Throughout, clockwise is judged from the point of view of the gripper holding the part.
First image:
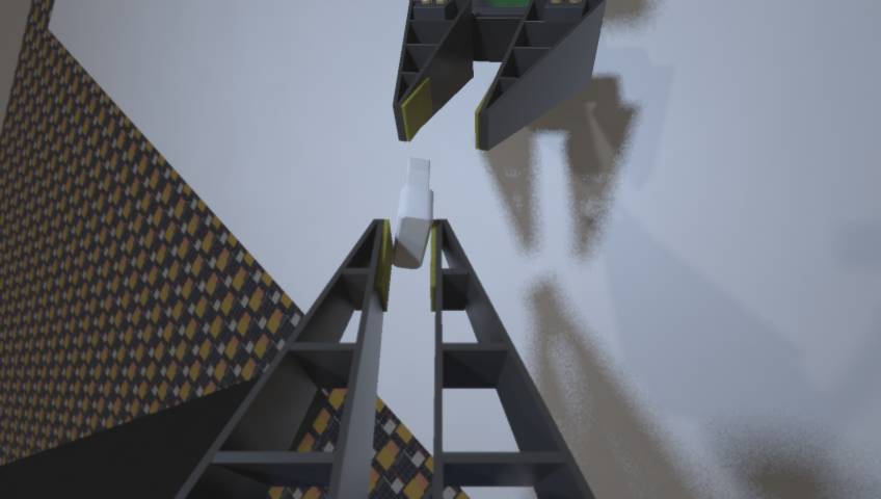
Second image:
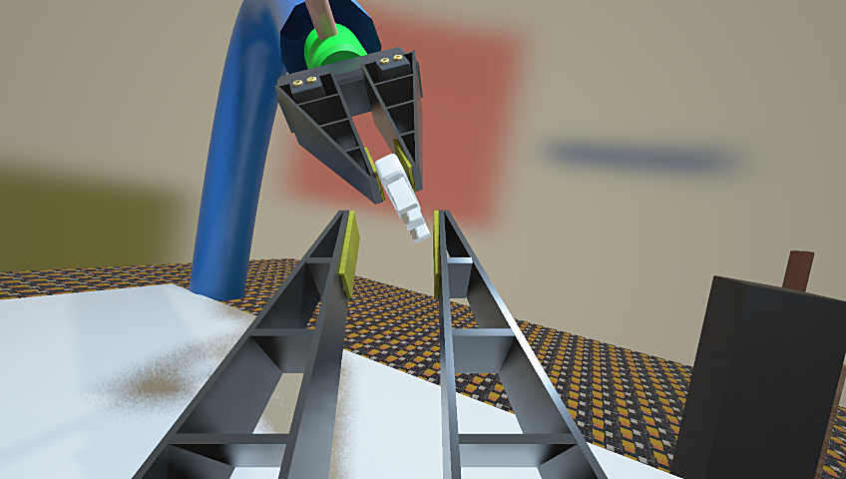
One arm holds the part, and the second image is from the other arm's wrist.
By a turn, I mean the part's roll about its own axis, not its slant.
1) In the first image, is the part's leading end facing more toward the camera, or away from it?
away
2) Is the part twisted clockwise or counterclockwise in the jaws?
clockwise
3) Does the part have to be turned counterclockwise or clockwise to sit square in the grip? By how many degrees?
counterclockwise, 11°
